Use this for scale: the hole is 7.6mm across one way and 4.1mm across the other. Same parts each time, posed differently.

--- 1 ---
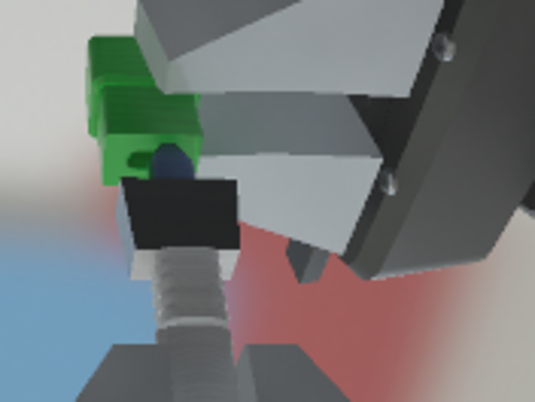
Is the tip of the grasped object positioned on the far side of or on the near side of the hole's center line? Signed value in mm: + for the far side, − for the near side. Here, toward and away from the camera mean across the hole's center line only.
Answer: -3

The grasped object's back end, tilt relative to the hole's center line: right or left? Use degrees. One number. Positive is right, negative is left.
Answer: 0

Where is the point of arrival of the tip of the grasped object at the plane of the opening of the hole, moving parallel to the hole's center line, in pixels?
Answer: (167, 146)

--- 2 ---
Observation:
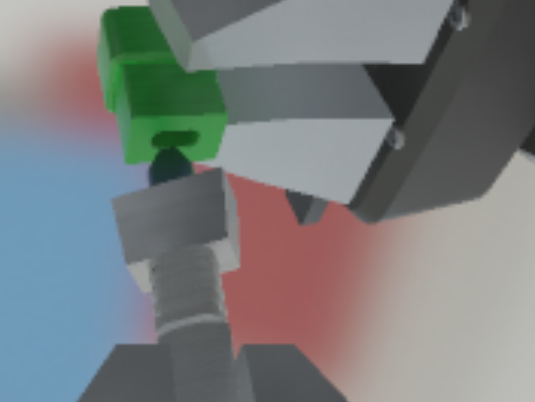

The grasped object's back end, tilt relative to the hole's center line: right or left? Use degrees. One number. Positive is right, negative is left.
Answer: -3

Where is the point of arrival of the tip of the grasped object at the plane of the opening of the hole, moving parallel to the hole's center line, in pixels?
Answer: (165, 141)

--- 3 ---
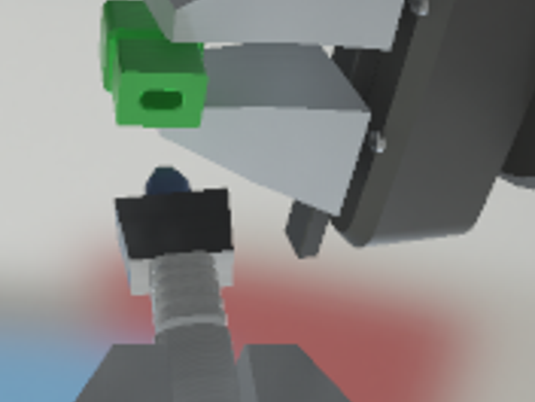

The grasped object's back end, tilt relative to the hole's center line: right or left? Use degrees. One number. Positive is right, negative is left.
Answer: 0

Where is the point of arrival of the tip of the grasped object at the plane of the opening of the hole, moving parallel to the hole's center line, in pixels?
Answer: (151, 100)
